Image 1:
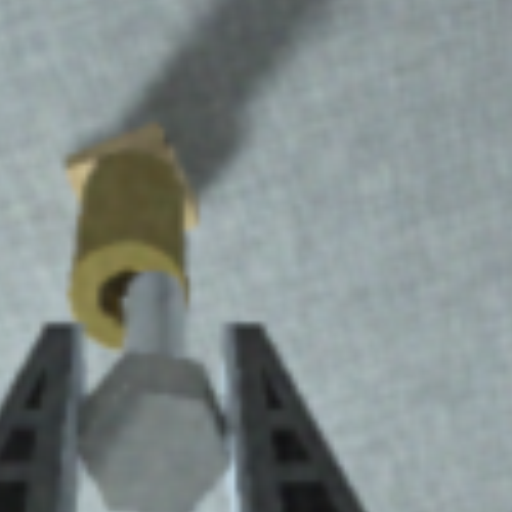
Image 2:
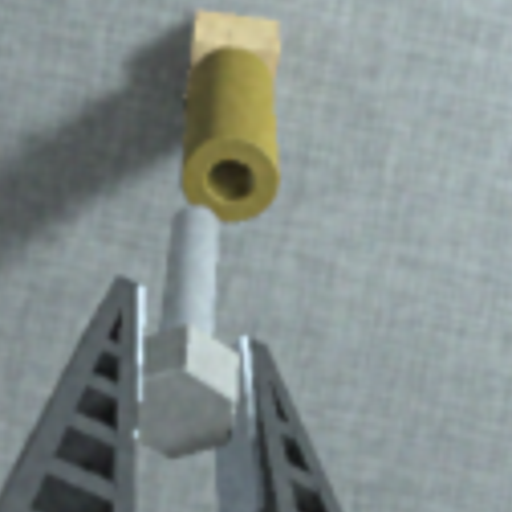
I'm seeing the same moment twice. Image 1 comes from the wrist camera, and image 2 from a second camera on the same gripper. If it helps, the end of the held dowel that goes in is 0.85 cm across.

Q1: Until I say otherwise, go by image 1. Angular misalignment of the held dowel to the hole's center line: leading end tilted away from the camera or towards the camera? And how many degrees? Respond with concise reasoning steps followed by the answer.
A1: If it were straight, the held dowel would be seen about 26° from end-on
It's seen about 23° from end-on
Its rear end leans 26 - 23 = 3° towards the camera, so its leading end points away from the camera
Final answer: Away, 3 degrees
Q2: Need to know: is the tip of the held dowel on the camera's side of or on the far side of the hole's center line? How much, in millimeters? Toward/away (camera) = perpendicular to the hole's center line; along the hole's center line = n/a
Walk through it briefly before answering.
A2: Image 1: leading end at (155, 297), hole at (128, 297)
Image 2: leading end at (194, 225), hole at (229, 181)
Let g be the gap along the axis, d the offset away from image 1's camera, and s the offset to the right in image 1
s ≈ 4.1 mm
In image 1 it looks -0.1 mm out along the axis: 0.44 g + 0.9 d - 0.02 s = -0.1
In image 2 it looks 7.9 mm out along the axis: 0.52 g - 0.74 d - 0.43 s = 7.9
Solving: g = 10.9 mm, d = -5.4 mm
Final answer: Camera's side, 5.4 mm
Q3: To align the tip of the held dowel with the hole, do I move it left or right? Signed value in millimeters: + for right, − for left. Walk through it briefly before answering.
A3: Leading end at (155, 297), hole at (128, 297)
Gap along the axis ≈ 11.1 mm
Pushed straight in, it lands at (155, 265)
Its miss has a component of 26.7 px right
Scale that way ≈ 6.46 px/mm
Offset = 26.7 / 6.46 = 4.1 mm
Final answer: -4.1
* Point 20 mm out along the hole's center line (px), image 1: (125, 361)
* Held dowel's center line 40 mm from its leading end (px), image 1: (154, 434)
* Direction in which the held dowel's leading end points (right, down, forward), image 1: [0.01, -0.14, 0.99]
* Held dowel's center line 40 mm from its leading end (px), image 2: (180, 391)
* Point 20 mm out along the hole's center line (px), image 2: (229, 243)
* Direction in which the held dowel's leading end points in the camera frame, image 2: [0.07, -0.42, 0.90]
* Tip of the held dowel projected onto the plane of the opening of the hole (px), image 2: (196, 192)
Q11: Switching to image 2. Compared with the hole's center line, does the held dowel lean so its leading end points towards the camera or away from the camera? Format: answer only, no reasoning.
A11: Towards
